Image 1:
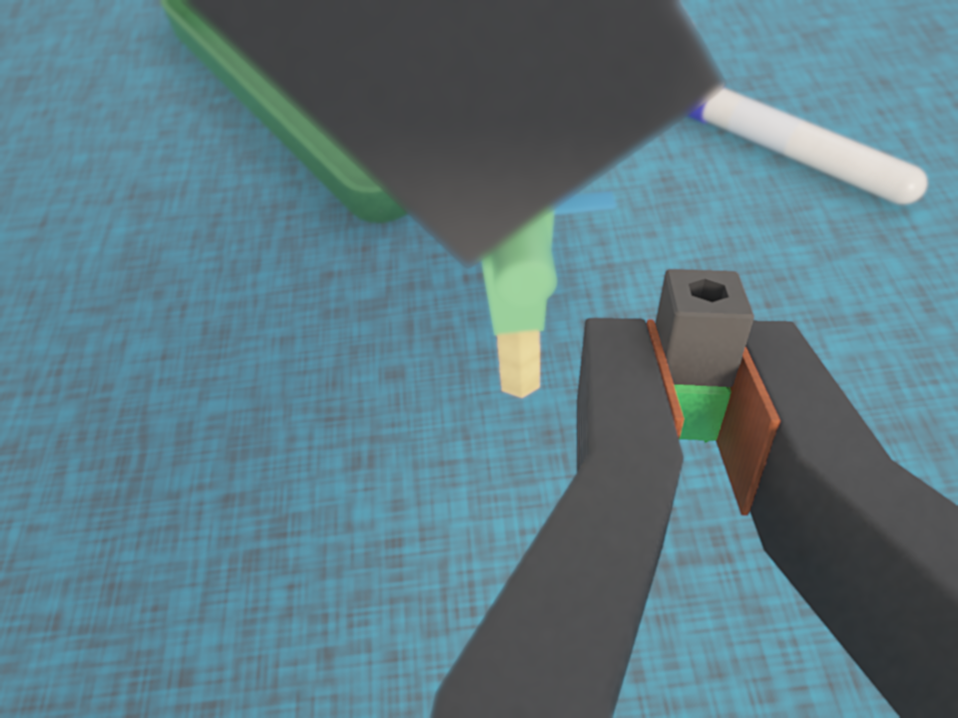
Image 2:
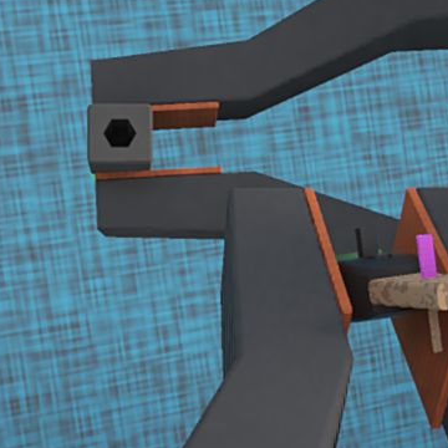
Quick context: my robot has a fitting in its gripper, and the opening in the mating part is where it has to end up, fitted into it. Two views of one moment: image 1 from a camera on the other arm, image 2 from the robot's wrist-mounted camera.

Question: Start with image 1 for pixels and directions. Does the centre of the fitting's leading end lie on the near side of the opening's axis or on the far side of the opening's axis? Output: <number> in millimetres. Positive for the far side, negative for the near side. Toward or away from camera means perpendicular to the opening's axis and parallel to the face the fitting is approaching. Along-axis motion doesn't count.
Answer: -23.6

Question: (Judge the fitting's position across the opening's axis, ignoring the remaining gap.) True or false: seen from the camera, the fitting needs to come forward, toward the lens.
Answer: False

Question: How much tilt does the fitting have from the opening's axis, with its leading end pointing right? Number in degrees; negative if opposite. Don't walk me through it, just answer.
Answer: 1

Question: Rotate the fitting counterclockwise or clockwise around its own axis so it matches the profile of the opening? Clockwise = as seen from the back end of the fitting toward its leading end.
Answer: clockwise

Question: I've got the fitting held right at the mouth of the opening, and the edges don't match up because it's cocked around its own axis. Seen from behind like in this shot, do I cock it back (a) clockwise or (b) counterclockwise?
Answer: a

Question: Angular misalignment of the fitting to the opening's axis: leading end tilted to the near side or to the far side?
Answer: far side

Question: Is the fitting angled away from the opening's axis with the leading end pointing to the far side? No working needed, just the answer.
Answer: yes

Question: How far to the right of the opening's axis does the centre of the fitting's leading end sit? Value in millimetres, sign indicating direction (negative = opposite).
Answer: -20.1
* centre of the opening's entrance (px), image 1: (708, 290)
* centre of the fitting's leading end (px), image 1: (519, 381)
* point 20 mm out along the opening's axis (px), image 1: (745, 142)
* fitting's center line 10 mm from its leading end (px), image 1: (516, 320)
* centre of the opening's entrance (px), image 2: (119, 133)
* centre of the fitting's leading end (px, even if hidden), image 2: (243, 279)
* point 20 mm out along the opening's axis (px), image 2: (118, 105)
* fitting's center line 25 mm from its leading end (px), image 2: (304, 282)
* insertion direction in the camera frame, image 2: [-0.01, 0.10, 1.00]
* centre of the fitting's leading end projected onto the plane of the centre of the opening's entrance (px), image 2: (243, 279)
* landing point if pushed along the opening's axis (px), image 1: (519, 384)
